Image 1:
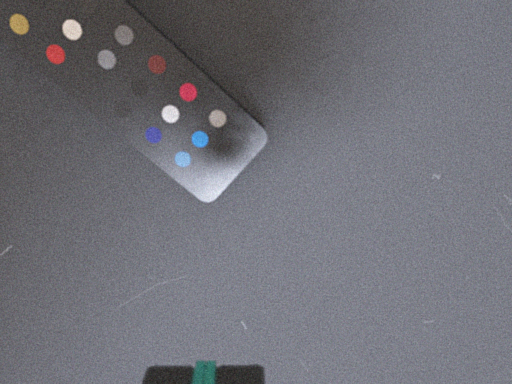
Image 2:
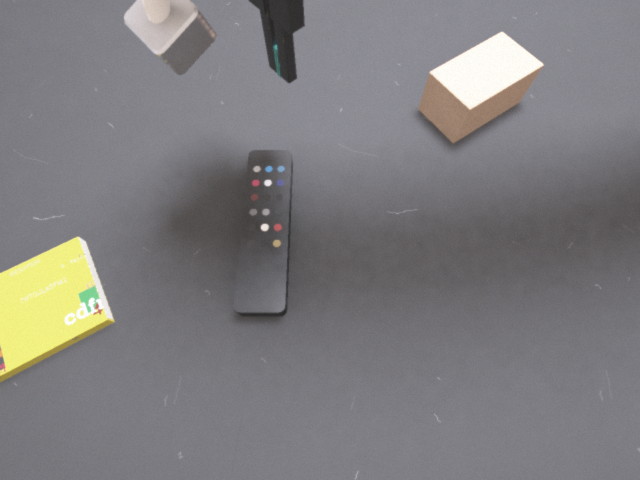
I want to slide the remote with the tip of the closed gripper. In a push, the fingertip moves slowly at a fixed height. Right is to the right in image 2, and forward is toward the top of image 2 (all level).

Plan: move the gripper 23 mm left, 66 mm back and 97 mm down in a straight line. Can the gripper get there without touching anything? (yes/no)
no
